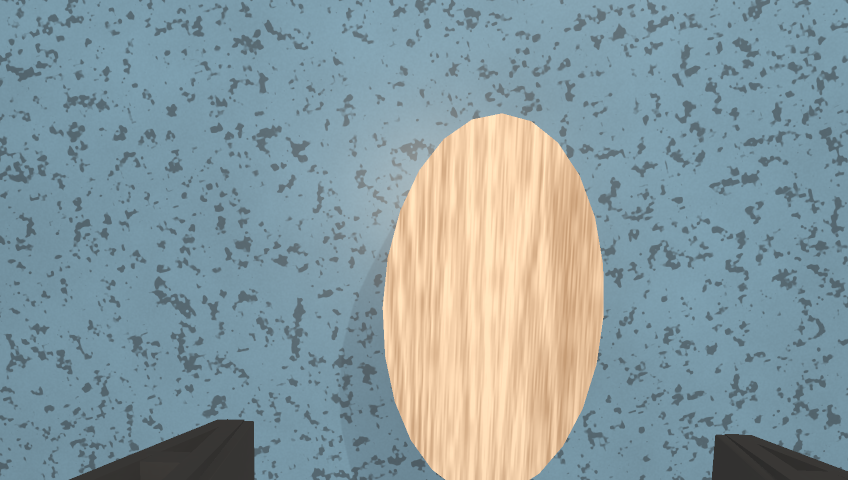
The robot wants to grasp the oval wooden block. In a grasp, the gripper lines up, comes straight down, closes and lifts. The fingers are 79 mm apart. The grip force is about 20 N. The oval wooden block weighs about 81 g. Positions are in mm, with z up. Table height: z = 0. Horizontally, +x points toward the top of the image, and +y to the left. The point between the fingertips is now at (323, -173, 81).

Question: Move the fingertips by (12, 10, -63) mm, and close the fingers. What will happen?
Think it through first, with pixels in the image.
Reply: Open fingertips: (289, 309) and (566, 316)
Their height above the table: 18 mm
Way in: a finger hits the oval wooden block at (582, 302).
Answer: A finger hits the oval wooden block on the way in.

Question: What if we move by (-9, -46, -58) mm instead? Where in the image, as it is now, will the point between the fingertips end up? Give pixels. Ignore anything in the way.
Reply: (629, 392)

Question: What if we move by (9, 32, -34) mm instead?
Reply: (331, 352)

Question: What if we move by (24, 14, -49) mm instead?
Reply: (411, 279)

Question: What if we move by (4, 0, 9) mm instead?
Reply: (487, 470)

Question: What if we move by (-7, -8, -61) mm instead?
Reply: (489, 378)
